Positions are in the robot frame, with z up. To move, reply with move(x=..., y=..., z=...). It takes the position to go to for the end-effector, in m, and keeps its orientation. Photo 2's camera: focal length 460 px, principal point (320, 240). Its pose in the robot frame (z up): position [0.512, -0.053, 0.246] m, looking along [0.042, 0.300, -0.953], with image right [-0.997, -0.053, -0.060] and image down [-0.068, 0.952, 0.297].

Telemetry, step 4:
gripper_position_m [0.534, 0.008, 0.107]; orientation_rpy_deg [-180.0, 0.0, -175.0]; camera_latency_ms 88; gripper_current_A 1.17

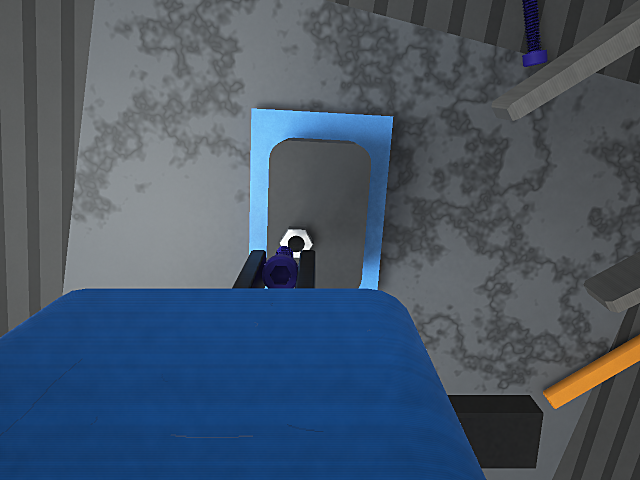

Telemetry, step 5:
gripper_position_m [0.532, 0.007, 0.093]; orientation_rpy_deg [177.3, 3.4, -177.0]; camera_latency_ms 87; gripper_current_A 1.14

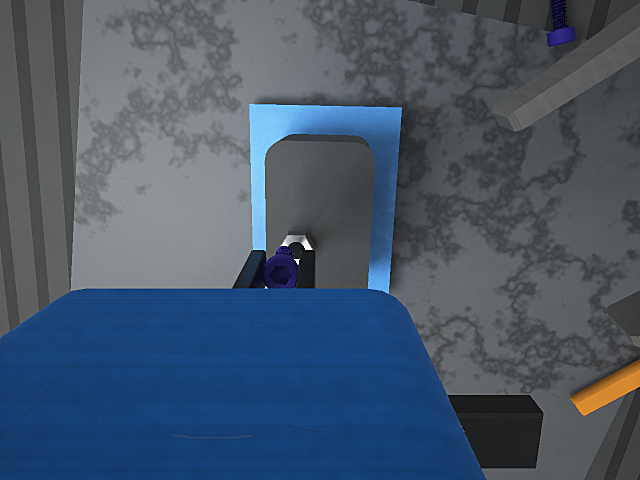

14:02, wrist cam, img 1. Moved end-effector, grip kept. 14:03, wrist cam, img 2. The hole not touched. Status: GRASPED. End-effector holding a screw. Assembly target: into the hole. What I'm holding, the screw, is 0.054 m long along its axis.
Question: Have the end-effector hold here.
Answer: move(x=0.532, y=0.007, z=0.093)
